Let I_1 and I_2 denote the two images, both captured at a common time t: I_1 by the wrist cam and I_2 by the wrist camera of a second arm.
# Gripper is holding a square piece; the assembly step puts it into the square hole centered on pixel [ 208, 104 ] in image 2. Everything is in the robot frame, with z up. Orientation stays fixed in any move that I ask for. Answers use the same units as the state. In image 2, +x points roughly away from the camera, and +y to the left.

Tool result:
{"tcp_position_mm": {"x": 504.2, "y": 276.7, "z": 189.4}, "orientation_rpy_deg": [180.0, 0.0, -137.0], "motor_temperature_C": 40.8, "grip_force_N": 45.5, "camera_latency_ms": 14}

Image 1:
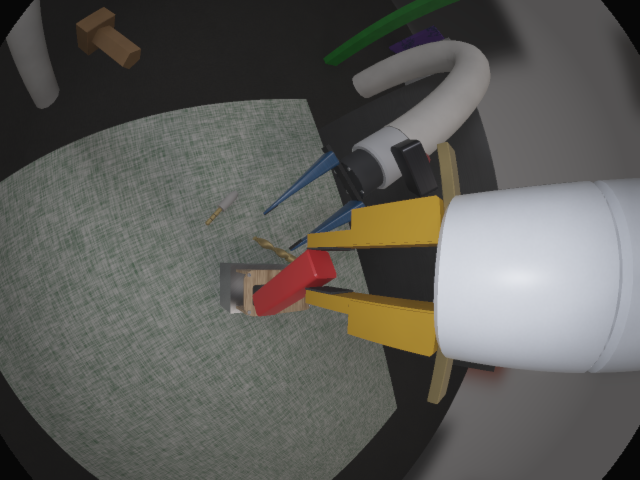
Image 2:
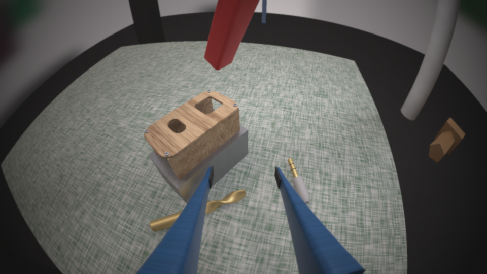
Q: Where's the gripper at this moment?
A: {"x": 504.2, "y": 276.7, "z": 189.4}
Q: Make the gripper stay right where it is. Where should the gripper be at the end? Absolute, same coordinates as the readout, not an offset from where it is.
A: {"x": 504.2, "y": 276.7, "z": 189.4}
